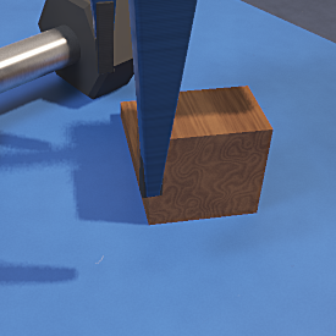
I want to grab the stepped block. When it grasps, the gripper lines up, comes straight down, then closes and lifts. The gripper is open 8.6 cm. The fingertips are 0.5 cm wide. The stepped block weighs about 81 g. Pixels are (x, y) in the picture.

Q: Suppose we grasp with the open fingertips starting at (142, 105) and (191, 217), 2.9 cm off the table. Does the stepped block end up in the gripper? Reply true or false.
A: true
